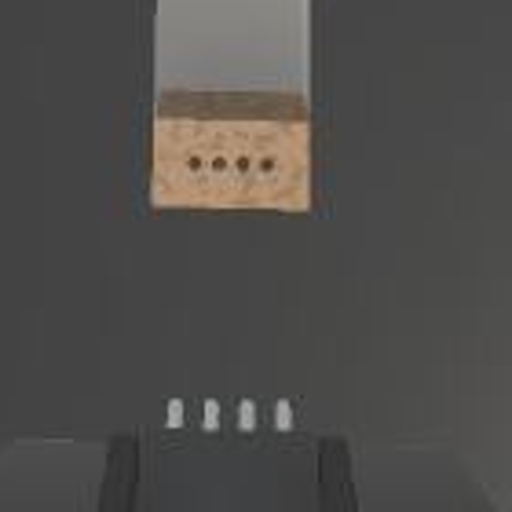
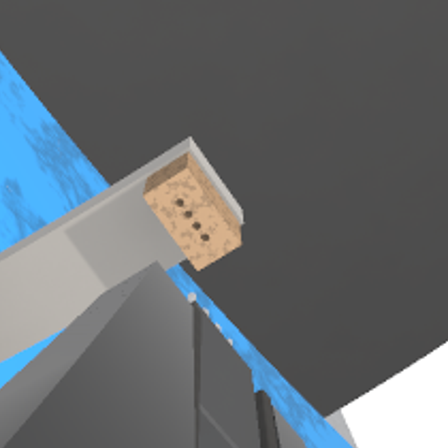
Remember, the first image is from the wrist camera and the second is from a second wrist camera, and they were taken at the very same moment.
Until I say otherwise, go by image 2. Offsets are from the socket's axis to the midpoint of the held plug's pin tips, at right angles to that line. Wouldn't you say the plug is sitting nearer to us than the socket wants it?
Yes
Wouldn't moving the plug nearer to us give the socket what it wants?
No
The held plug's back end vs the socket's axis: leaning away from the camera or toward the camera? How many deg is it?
0°
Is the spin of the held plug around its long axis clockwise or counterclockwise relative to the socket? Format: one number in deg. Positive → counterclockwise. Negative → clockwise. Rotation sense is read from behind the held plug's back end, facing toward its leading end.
+1
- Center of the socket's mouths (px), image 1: x=231, y=164
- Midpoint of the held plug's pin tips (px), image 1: x=229, y=406
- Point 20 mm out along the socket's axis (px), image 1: x=231, y=232
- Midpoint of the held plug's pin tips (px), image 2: x=210, y=319
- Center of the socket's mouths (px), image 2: x=192, y=220
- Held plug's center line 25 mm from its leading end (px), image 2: x=212, y=426
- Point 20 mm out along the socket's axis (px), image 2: x=190, y=262
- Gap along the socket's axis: 44.6 mm
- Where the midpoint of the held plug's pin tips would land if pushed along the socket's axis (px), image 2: x=209, y=210
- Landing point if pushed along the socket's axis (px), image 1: x=230, y=197
